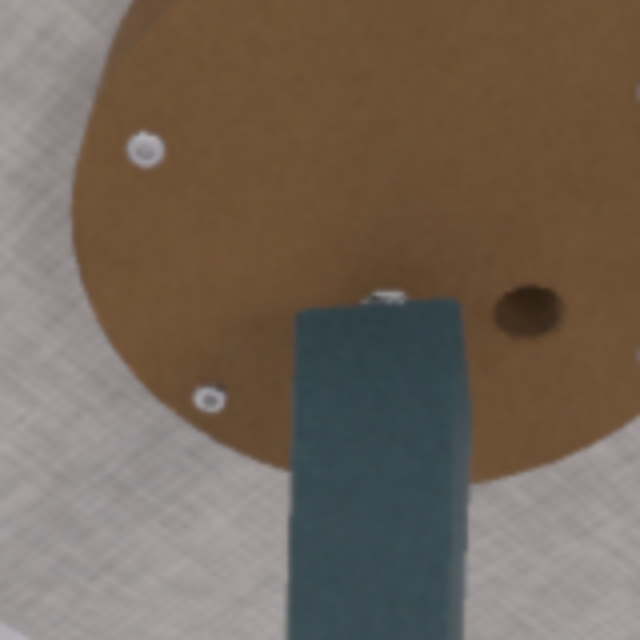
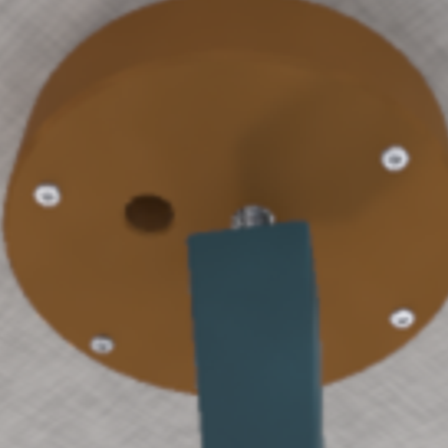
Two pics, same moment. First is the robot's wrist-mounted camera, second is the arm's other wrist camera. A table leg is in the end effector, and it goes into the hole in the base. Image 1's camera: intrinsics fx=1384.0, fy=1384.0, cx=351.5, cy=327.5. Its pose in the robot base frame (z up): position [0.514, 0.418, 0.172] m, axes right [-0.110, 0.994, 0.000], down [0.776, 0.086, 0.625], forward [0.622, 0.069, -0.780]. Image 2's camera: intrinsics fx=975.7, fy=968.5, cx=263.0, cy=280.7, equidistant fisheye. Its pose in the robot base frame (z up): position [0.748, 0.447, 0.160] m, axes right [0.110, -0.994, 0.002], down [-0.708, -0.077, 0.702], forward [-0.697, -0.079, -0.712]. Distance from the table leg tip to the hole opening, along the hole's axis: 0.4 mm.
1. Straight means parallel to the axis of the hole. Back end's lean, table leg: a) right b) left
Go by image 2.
a
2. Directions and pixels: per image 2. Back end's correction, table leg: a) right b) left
b
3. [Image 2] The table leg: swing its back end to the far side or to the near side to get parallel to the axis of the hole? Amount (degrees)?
near side, 2.0 degrees
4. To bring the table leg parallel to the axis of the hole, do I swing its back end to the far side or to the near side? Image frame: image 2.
near side
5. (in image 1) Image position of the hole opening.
(527,315)
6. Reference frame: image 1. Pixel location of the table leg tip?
(387,312)
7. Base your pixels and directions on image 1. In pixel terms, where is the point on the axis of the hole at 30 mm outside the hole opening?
(552,470)
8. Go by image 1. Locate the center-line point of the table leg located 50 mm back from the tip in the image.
(378,584)
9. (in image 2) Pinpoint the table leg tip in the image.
(252,220)
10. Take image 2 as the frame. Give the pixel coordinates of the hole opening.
(148,215)
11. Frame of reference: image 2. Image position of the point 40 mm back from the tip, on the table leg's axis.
(261,393)
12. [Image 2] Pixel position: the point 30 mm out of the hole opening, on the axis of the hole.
(133,334)
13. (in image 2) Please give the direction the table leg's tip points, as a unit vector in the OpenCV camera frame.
[-0.04, -0.73, 0.68]
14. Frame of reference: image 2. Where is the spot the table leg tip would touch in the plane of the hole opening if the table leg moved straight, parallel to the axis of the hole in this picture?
(252,219)
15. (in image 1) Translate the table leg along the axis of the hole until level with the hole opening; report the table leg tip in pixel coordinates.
(387,310)
